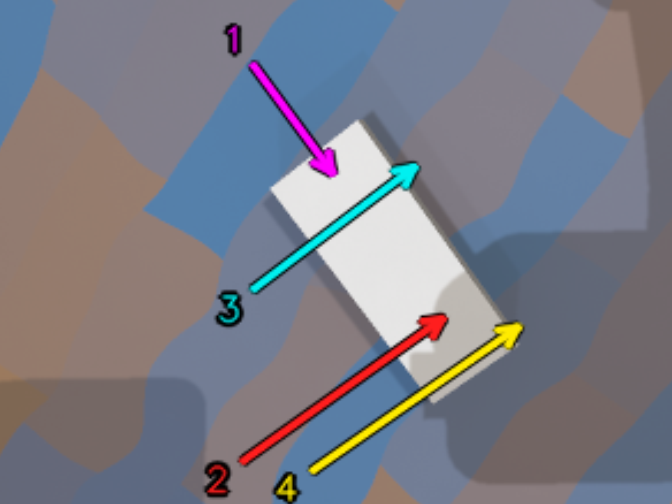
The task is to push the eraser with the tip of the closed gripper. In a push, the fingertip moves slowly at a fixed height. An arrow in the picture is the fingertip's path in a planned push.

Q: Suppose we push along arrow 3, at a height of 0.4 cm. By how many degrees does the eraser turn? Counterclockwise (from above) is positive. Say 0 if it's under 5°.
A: -54
